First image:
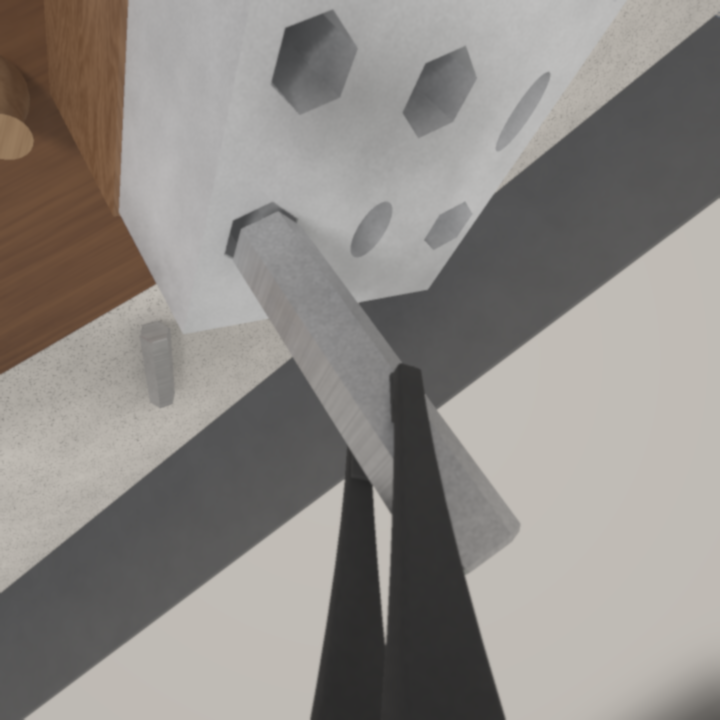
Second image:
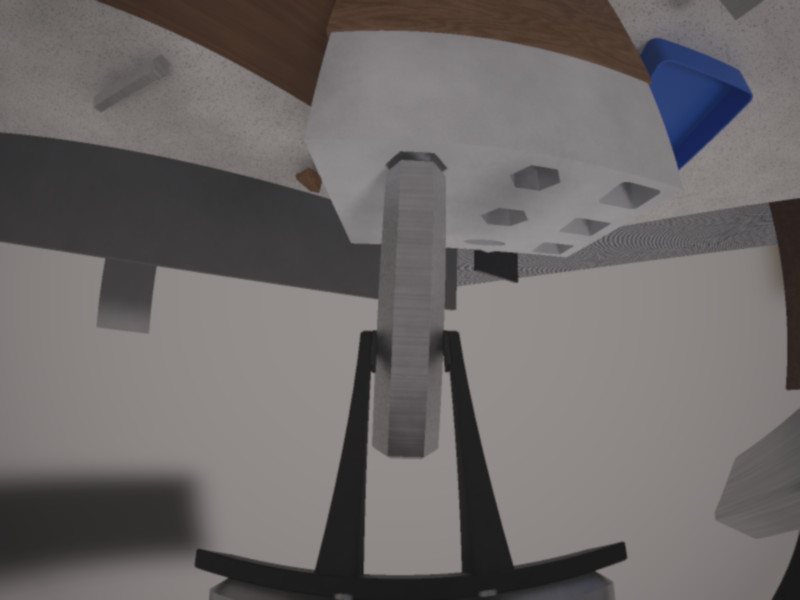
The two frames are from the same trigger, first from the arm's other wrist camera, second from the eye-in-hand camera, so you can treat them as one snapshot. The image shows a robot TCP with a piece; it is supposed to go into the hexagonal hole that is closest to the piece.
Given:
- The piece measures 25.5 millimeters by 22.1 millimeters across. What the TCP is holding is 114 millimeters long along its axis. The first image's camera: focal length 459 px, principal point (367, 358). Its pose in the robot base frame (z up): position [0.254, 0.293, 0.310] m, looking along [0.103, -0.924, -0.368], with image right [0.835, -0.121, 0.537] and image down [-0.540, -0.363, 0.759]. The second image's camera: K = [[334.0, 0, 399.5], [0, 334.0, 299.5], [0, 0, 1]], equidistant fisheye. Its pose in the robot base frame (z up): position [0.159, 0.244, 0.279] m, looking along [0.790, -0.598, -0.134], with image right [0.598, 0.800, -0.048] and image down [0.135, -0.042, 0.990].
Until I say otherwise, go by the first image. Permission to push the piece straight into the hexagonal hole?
Yes. It's lined up and straight, so push it straight in.
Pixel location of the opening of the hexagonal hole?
(261, 236)
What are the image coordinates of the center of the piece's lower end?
(266, 241)
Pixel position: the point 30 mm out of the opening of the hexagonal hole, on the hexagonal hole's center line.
(306, 301)
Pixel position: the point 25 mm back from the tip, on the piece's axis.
(302, 294)
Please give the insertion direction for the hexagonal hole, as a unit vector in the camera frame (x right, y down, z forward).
[-0.54, -0.76, 0.37]
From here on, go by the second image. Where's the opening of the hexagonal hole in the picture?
(416, 166)
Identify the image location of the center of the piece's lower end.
(416, 171)
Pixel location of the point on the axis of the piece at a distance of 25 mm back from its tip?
(414, 225)
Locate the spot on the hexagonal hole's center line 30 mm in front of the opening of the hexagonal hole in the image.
(413, 231)
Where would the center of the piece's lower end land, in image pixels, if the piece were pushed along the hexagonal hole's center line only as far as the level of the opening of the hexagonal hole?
(416, 167)
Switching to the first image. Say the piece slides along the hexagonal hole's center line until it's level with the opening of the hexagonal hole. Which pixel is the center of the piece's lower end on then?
(263, 236)
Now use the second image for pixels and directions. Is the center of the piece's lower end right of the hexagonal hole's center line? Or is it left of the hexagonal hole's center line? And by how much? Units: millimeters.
0.1 mm right
